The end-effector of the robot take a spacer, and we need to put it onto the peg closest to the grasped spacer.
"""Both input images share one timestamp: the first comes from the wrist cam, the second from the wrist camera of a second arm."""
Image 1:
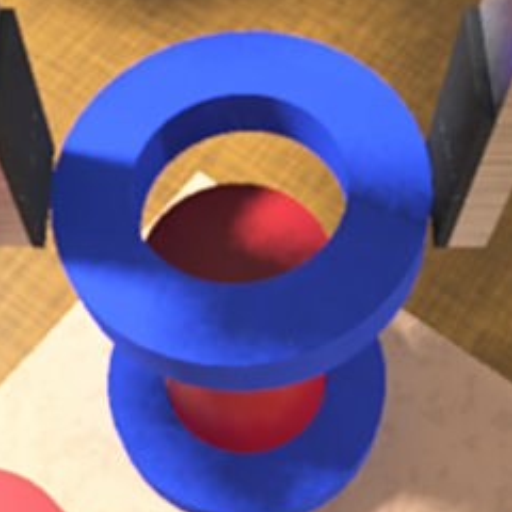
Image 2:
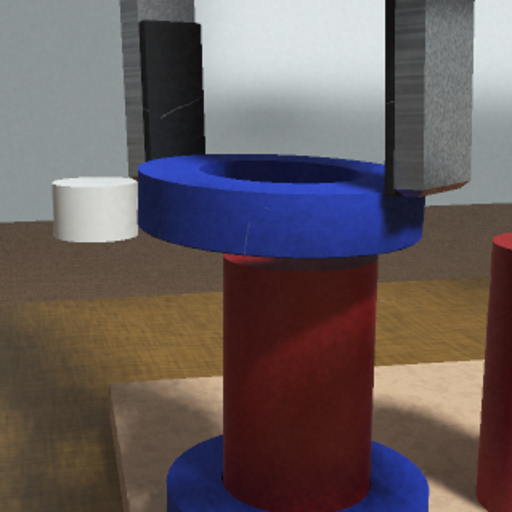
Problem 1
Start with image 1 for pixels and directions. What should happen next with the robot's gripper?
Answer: Swing the spacer's top 3° right, pivoting on its leading end. Move the spacer 1.7 mm left and 4.3 mm toward the camera. Then guide it straight on.
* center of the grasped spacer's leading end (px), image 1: (244,219)
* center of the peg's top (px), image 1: (235,267)
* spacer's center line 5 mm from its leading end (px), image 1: (240,200)
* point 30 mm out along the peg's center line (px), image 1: (223,145)
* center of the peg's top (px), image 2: (299,254)
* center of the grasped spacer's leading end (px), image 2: (277,226)
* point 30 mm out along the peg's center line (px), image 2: (303,70)
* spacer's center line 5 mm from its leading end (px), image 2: (279,195)
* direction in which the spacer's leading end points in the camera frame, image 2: [-0.03, 0.97, 0.24]
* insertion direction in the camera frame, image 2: [0.01, 0.98, 0.21]
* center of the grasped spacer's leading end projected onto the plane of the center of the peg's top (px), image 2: (277,257)
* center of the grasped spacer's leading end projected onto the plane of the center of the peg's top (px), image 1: (245,237)
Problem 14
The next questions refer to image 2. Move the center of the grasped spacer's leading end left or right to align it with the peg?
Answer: right
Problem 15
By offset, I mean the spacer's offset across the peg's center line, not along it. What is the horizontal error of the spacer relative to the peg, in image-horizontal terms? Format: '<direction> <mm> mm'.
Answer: left 3.7 mm
